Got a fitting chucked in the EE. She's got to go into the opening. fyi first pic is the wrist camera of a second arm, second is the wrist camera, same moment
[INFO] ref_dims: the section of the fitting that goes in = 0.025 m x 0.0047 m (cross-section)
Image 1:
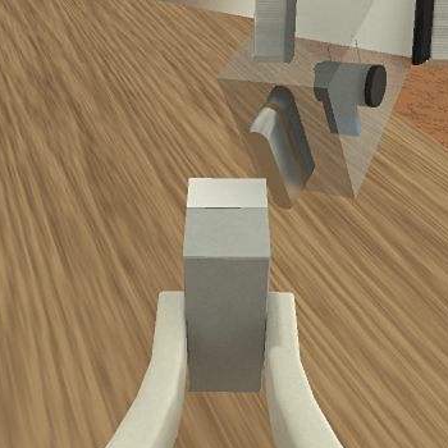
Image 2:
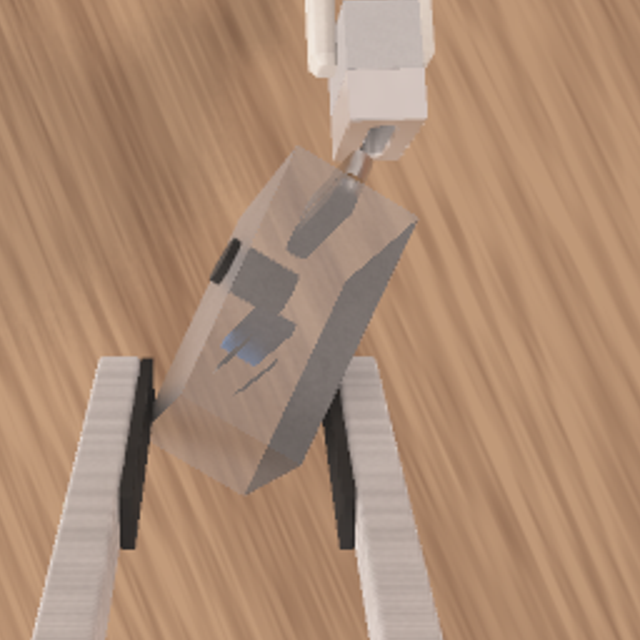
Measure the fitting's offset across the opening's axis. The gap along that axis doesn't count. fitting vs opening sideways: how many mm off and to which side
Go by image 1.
10 mm, right

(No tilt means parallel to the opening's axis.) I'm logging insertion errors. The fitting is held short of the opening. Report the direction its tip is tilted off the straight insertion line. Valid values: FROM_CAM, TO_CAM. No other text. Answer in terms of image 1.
FROM_CAM

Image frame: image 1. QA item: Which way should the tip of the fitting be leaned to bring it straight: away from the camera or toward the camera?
The tip should be leaned 22° toward the camera.

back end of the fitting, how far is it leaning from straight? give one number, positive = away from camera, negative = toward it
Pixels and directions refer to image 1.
-22°

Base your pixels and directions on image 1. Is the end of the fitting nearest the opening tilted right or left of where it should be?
left

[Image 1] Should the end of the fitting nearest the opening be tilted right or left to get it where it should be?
right

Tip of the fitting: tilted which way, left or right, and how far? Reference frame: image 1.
27° to the left

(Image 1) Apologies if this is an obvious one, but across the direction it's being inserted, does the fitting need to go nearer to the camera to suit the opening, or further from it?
further

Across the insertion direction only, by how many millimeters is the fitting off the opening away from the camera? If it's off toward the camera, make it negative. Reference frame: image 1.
-11 mm

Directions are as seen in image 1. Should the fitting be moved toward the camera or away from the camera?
away from the camera
